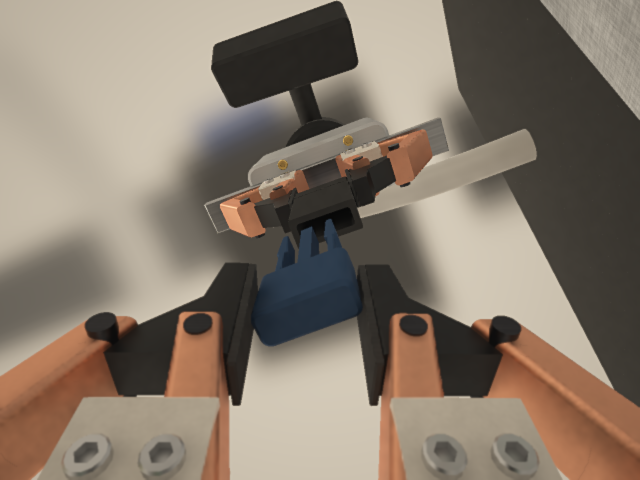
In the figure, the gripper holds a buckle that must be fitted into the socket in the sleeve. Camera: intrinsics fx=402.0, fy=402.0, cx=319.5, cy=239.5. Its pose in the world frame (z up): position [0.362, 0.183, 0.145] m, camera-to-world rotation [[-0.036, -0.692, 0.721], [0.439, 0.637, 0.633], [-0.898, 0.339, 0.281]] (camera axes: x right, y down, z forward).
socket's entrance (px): (325, 224)
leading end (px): (310, 236)
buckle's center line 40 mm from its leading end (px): (306, 299)
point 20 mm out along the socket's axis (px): (326, 247)
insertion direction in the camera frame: [0.00, -0.33, 0.94]
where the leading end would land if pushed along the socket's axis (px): (310, 229)
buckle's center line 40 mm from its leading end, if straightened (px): (305, 300)
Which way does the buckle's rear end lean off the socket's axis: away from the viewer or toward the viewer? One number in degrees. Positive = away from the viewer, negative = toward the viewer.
0
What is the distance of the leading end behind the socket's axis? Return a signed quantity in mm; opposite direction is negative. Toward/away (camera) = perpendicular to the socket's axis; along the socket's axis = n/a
1.7
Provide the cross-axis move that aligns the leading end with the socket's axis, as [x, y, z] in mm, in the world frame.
[0.5, 0.7, -4.8]
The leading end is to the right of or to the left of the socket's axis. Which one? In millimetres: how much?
left, 4.5 mm
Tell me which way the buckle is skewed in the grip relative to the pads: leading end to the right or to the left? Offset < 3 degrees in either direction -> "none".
none
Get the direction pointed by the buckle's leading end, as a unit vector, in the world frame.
[0.91, 0.39, 0.16]
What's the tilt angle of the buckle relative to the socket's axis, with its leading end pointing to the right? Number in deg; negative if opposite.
-1
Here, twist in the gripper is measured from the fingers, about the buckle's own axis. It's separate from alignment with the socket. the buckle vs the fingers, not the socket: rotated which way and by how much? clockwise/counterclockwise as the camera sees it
counterclockwise, 24°
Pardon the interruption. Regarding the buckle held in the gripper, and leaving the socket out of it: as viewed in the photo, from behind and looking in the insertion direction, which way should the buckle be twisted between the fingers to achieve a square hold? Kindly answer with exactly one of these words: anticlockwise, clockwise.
clockwise
